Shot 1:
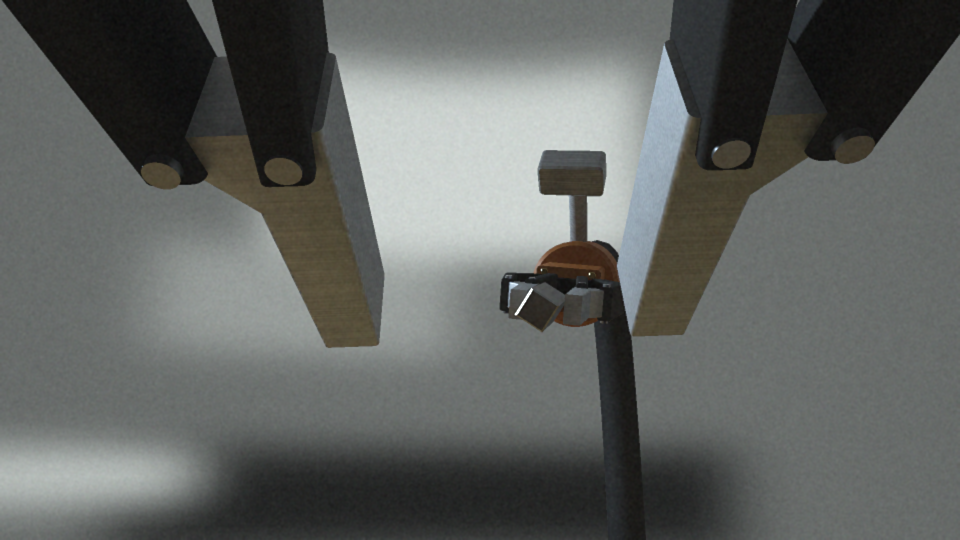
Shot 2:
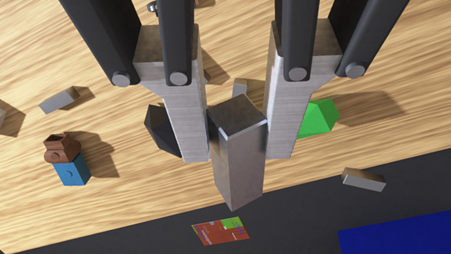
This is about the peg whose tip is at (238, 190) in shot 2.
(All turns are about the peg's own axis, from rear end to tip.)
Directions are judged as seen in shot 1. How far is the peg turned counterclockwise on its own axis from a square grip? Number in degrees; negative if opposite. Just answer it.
-28
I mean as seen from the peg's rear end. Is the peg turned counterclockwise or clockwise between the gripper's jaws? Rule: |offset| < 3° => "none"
Counterclockwise
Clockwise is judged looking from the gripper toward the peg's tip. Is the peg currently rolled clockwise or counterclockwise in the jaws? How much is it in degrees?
Counterclockwise, 28°
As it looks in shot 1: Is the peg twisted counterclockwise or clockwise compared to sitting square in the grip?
Clockwise
